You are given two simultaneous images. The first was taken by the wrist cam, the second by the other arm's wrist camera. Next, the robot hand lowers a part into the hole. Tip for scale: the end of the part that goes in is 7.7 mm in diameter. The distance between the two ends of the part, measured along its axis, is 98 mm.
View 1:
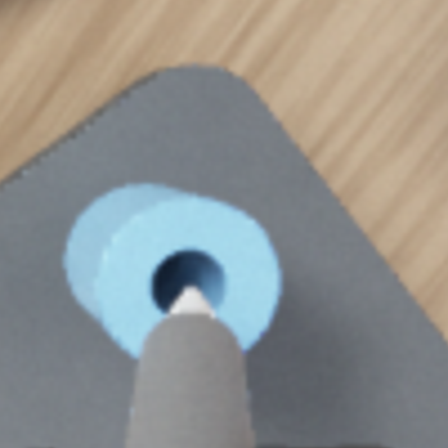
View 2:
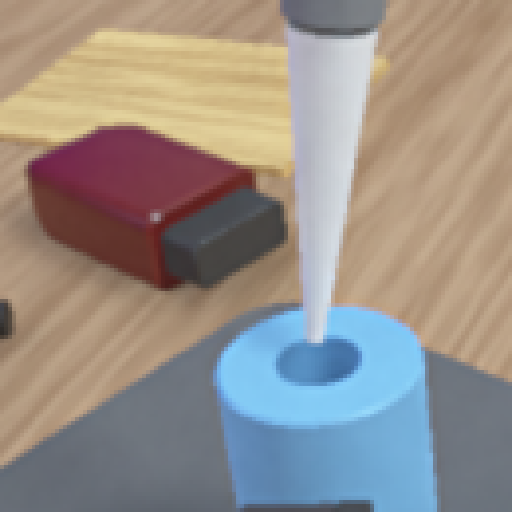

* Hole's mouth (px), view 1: (188, 285)
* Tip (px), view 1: (191, 294)
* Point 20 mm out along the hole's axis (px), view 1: (226, 308)
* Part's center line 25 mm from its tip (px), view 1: (190, 345)
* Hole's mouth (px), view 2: (318, 360)
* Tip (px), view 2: (314, 338)
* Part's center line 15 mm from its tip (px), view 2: (323, 185)
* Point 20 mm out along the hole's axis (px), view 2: (292, 165)
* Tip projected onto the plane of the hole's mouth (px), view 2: (316, 356)
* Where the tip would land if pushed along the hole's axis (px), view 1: (188, 292)
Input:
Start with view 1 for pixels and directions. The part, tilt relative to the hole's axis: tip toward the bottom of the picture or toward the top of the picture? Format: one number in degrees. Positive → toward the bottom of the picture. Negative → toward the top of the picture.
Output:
-4.6
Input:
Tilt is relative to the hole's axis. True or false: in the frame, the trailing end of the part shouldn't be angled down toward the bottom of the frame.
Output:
True
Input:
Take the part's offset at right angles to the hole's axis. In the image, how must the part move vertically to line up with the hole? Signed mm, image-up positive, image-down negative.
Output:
+1 mm
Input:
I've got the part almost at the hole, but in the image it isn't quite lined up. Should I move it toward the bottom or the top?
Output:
top
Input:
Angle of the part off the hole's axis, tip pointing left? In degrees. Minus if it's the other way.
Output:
-10.1
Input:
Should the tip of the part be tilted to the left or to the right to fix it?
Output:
The tip should be tilted to the left.
